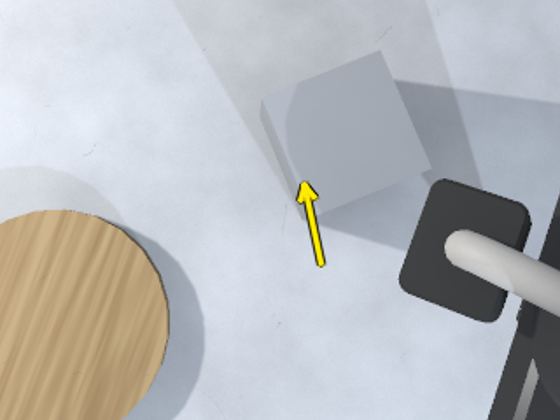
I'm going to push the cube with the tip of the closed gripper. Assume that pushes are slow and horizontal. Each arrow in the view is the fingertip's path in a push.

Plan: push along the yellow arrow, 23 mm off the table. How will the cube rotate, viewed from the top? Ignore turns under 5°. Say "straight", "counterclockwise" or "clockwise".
clockwise
